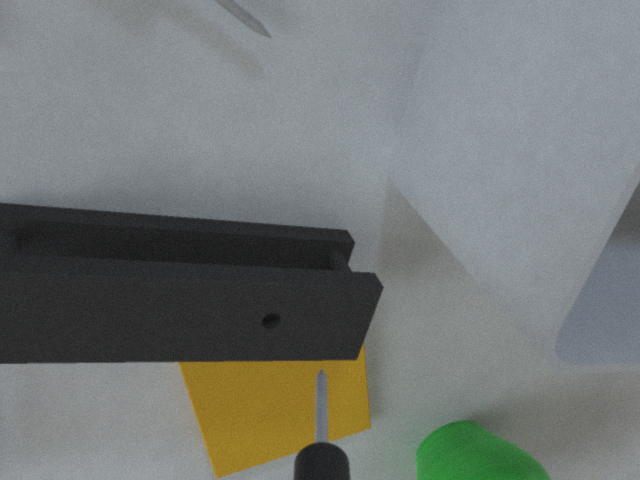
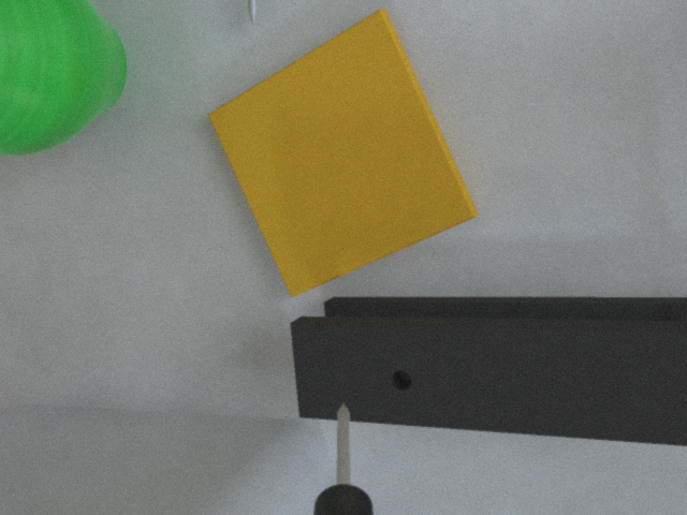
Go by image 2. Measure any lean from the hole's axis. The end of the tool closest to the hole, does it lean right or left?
It leans left.

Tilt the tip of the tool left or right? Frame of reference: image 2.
Right

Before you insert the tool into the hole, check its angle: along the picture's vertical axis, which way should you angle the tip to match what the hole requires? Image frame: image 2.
Down

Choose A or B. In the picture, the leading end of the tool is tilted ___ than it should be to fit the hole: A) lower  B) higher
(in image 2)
B

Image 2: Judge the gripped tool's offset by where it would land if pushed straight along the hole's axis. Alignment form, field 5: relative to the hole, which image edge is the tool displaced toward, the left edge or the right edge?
Left edge

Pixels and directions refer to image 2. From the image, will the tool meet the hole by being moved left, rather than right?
No

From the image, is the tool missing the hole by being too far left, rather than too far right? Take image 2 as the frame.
Yes
